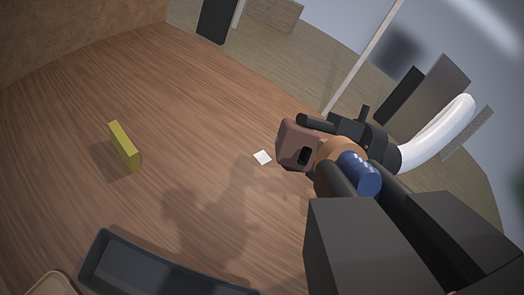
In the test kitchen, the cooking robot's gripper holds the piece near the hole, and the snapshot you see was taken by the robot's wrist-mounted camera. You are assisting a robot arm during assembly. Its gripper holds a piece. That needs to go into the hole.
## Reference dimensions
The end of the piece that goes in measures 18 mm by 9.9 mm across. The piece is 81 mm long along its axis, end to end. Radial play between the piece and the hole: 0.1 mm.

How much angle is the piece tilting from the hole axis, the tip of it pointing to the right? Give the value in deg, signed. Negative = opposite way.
-1

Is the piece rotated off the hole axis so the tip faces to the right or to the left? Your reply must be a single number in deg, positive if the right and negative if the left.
-1

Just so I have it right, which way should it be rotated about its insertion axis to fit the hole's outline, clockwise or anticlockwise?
Clockwise

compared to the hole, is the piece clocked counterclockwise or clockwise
counterclockwise

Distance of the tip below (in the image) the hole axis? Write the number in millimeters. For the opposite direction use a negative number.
-14.9

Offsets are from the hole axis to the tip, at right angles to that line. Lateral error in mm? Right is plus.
8.6 mm

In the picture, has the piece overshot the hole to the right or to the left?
It has overshot to the right.
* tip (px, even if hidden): (322, 149)
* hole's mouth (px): (304, 156)
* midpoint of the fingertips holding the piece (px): (347, 176)
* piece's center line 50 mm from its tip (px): (344, 175)
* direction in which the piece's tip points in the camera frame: [0.01, -0.27, 0.96]
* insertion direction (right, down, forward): [0.03, -0.27, 0.96]

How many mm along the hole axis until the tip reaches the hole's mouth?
Can't tell exactly at this size: roughly 20 to 41 mm. A closer look would help.
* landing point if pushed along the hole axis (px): (314, 140)
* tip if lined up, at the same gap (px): (310, 168)
